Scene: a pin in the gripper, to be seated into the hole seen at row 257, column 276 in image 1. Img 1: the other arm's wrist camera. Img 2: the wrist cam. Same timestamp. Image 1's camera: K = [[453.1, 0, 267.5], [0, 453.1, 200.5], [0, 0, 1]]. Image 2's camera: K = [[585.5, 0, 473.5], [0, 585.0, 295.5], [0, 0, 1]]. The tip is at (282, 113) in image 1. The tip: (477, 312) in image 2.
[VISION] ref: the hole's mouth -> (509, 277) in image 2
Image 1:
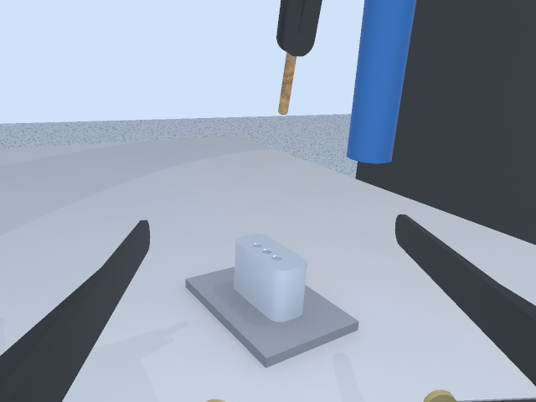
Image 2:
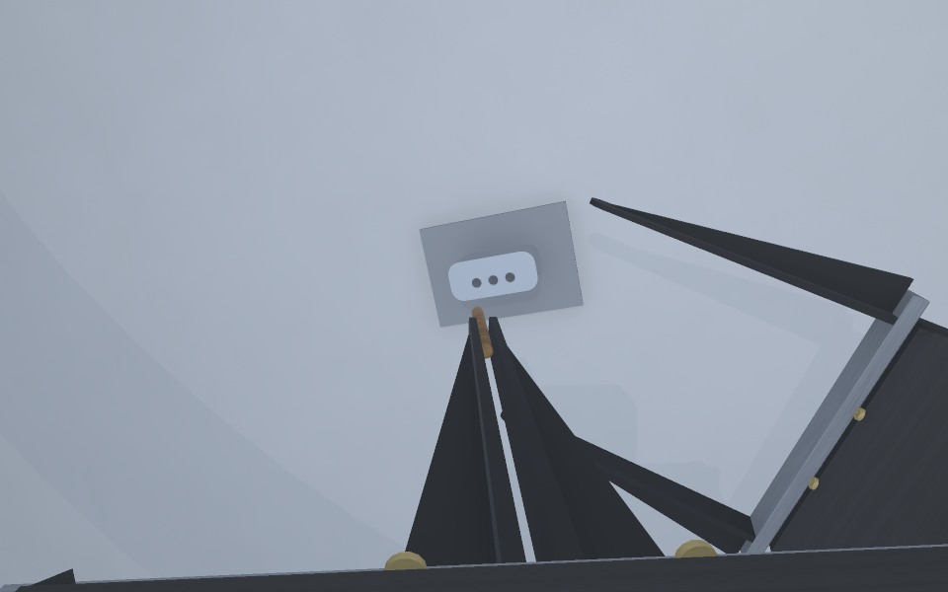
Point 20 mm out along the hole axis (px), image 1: (279, 219)
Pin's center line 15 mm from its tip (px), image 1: (287, 80)
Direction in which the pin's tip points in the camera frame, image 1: [-0.13, 0.85, 0.51]
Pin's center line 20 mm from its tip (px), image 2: (480, 328)
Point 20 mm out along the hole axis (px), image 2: (504, 285)
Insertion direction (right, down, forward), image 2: [0.18, -0.21, 0.96]
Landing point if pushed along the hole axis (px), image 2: (502, 278)
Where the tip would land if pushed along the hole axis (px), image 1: (272, 254)
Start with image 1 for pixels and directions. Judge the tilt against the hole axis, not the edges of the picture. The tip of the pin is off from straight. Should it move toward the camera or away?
toward
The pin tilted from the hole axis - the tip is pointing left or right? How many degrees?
4° left
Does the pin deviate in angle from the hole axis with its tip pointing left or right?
Left
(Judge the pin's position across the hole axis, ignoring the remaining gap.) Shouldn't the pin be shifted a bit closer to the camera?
Yes
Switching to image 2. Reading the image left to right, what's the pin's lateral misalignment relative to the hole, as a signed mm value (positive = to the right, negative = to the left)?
-3.9 mm
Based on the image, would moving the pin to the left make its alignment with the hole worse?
Yes
